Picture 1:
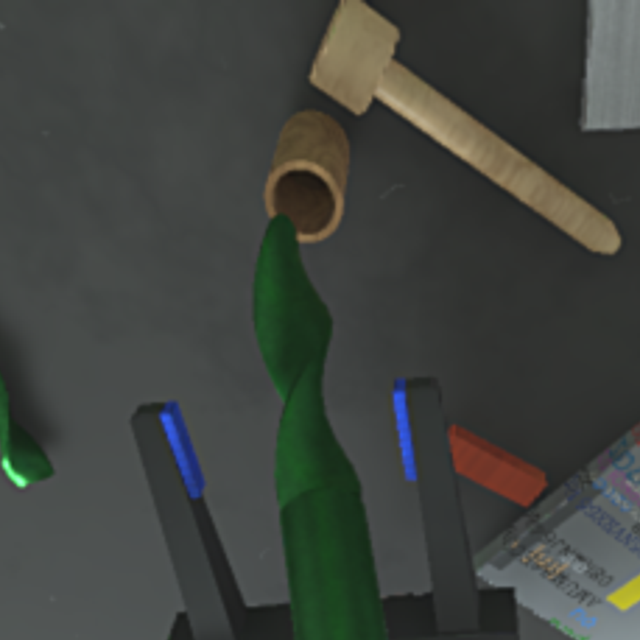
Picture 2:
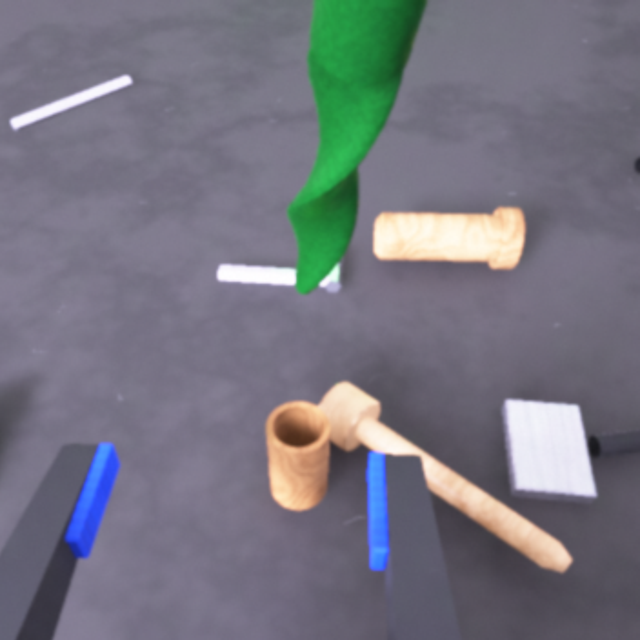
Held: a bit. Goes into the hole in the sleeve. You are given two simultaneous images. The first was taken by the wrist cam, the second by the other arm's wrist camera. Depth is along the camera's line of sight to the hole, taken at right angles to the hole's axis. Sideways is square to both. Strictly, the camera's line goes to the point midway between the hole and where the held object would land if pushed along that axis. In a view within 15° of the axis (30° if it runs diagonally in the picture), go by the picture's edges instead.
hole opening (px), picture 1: (303, 202)
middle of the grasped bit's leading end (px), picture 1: (281, 245)
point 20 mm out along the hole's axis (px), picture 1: (294, 247)
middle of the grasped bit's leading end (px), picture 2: (310, 268)
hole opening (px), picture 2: (298, 426)
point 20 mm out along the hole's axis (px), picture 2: (297, 371)
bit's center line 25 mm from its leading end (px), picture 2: (328, 185)
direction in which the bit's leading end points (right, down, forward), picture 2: [-0.11, 0.28, 0.95]
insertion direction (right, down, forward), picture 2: [0.00, 0.60, 0.80]
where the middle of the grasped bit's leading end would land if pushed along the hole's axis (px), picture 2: (309, 397)
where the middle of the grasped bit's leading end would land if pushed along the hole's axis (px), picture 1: (303, 150)

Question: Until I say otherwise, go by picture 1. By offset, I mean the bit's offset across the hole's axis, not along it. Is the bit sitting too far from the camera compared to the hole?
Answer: No

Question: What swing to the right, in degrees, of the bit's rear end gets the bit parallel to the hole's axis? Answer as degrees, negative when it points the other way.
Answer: -15

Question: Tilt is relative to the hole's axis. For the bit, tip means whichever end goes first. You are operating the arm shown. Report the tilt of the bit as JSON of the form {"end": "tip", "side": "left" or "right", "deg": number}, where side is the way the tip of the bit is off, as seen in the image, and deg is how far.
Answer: {"end": "tip", "side": "left", "deg": 15}

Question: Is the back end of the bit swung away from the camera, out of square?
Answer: Yes

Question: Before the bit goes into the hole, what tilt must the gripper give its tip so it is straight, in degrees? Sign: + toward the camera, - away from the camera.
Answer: -15°

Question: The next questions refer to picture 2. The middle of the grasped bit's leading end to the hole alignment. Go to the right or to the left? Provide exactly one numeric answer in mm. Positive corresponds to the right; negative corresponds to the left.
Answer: -3

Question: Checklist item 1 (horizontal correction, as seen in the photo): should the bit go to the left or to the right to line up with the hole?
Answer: Left

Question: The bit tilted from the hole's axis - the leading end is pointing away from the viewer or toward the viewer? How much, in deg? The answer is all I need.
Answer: 20° away
